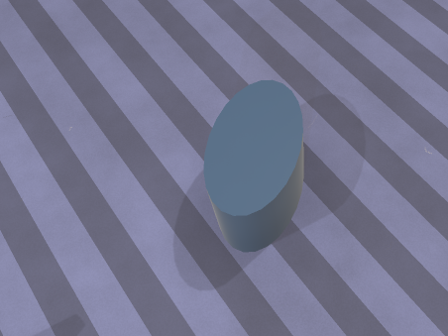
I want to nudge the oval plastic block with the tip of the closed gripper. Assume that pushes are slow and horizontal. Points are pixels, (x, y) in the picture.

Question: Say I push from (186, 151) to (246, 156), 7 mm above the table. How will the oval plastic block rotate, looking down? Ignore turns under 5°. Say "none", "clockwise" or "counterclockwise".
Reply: clockwise
